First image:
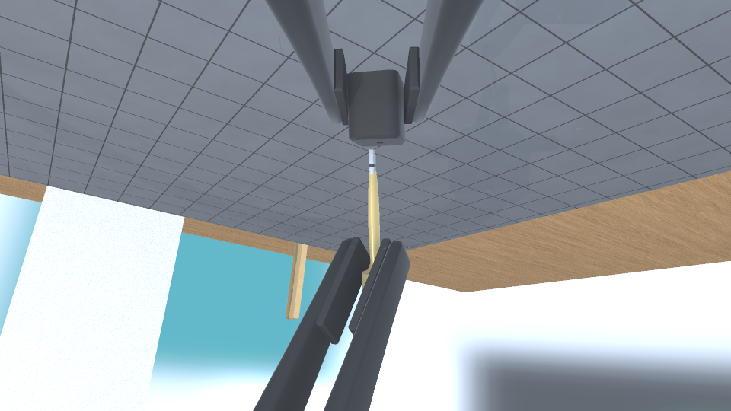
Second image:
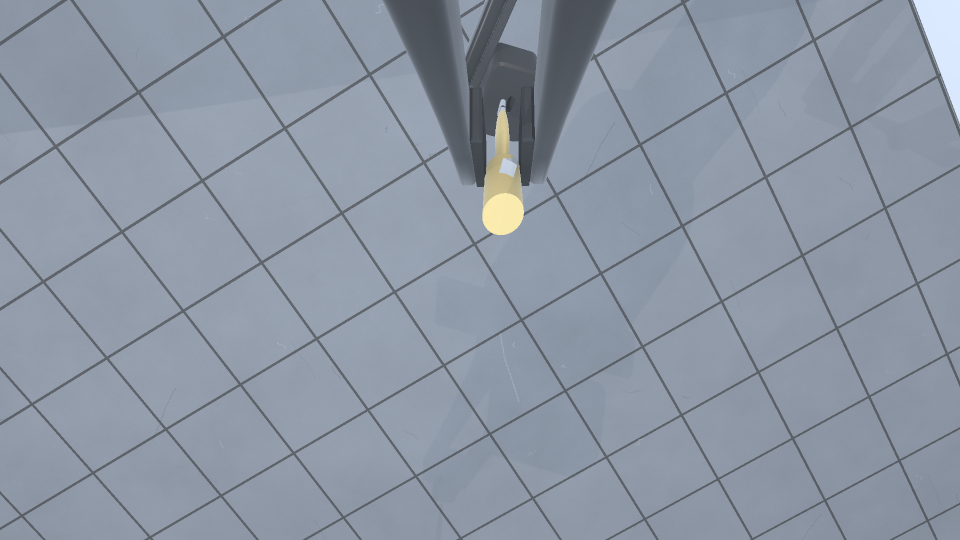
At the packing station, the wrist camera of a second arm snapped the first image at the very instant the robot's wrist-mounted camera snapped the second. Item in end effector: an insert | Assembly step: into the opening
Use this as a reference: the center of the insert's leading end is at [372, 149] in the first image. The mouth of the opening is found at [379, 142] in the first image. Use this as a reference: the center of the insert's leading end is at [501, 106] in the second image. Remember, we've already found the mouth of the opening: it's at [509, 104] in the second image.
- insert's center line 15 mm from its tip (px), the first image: [373, 207]
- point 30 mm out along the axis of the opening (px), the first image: [383, 259]
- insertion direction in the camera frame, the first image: [-0.04, -1.00, -0.02]
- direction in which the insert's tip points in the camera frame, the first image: [-0.03, -1.00, -0.07]
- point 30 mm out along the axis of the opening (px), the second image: [517, 160]
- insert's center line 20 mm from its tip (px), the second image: [502, 145]
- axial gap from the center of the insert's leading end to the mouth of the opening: 1.7 mm
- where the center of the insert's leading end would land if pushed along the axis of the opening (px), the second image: [501, 103]
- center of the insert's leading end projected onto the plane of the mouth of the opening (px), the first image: [372, 143]
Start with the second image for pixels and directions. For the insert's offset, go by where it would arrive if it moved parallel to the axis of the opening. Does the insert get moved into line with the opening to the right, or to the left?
right
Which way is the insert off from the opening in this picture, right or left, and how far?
Left, 2.0 mm
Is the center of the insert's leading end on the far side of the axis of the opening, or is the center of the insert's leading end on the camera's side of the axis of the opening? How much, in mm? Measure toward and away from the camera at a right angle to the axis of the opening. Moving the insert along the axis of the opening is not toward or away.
0.5 mm to the camera's side
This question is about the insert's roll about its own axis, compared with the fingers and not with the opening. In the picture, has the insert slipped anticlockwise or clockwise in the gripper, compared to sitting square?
clockwise
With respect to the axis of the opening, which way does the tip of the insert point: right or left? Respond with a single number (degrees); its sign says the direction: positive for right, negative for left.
2.1
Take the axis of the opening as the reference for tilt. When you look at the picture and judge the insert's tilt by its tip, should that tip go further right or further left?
The tip should go further left.
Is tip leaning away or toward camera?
toward
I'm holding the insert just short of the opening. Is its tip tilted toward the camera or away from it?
Toward the camera.
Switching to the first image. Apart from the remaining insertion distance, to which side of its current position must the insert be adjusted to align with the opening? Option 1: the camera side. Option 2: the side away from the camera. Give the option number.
1
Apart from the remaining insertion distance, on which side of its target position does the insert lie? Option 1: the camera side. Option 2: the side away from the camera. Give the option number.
2
